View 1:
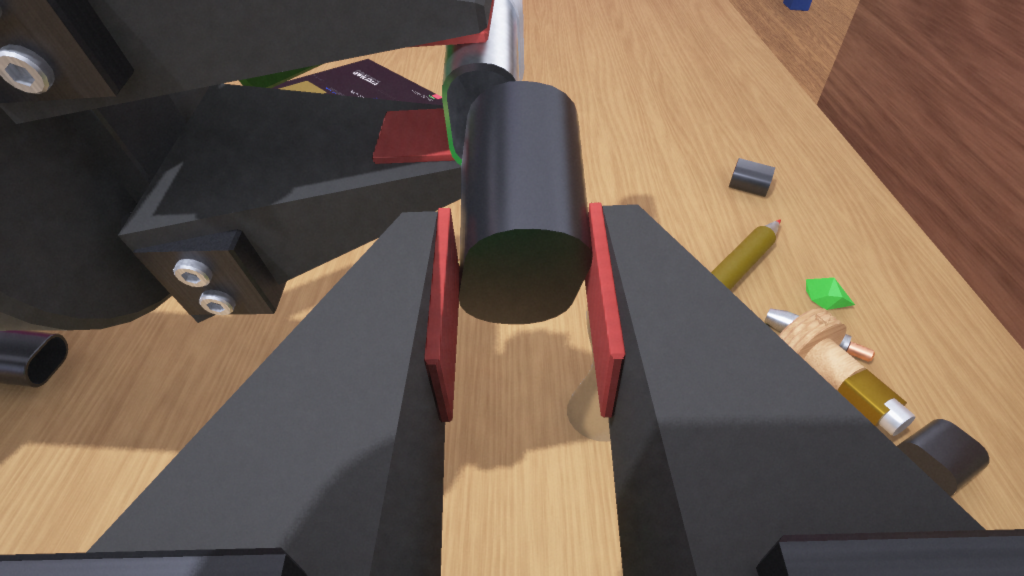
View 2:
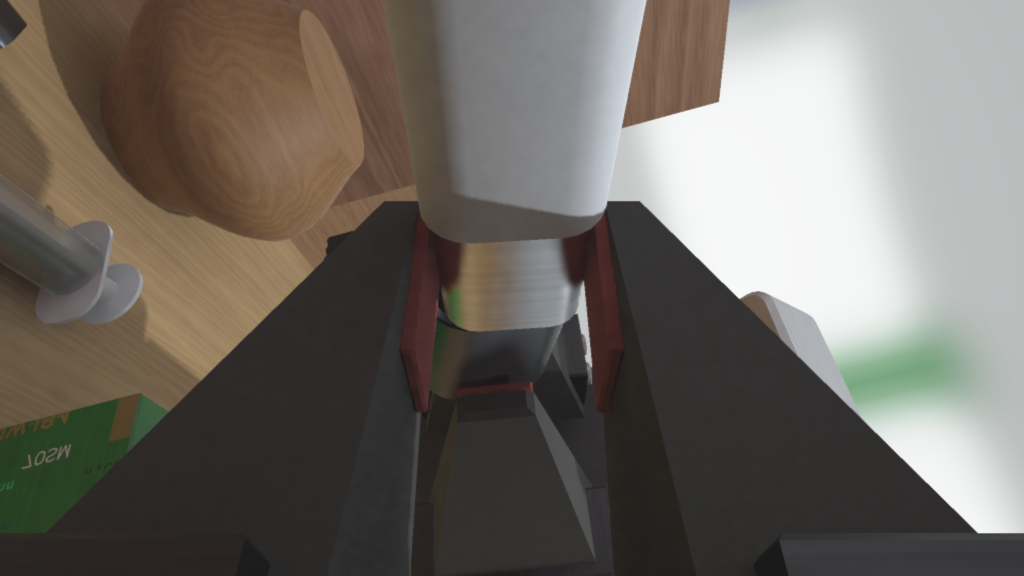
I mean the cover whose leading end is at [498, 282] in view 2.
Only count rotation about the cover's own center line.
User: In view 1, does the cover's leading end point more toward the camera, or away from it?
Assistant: Away

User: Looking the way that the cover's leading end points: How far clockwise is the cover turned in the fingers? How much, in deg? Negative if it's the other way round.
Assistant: 10
